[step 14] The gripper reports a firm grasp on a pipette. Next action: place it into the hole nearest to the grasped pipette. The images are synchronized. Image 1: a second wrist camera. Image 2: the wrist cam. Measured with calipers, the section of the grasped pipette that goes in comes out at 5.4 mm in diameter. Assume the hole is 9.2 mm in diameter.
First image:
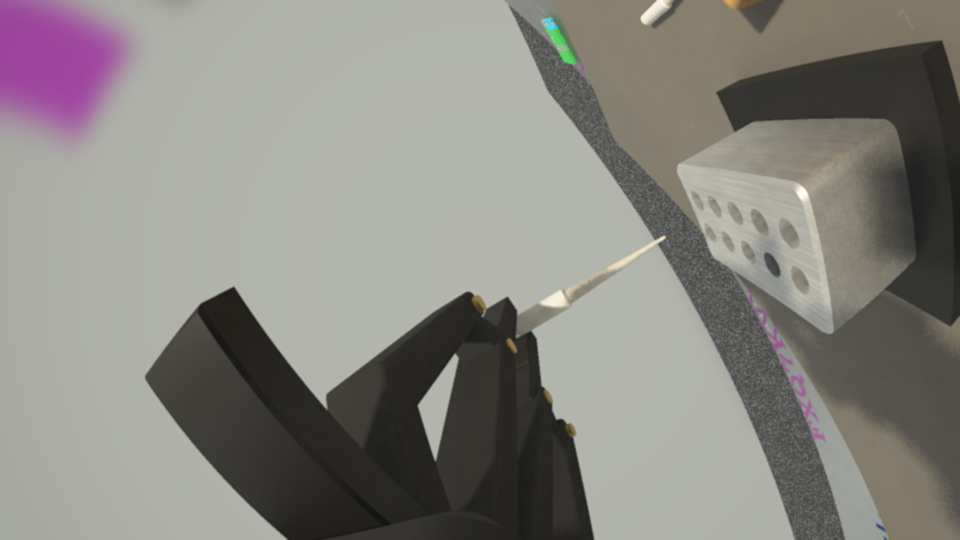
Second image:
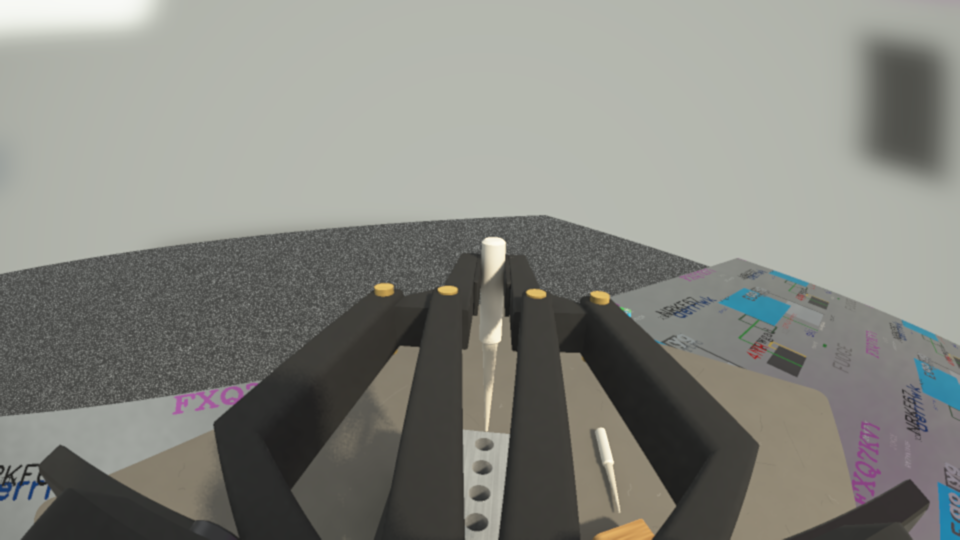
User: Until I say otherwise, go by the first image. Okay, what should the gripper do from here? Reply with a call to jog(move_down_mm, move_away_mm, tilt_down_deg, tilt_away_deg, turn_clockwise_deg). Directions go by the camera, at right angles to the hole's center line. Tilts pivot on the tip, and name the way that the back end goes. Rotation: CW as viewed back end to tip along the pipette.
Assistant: jog(-0.2, 0.8, -3, -1, 0)
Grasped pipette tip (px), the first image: (665, 236)
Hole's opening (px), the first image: (714, 206)
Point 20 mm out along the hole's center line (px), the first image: (672, 231)
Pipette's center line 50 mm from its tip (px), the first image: (549, 307)
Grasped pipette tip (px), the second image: (486, 430)
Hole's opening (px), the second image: (482, 467)
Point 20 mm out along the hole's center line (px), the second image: (485, 435)
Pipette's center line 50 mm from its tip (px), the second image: (490, 320)
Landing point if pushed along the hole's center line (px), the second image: (482, 468)
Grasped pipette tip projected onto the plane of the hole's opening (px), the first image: (715, 206)
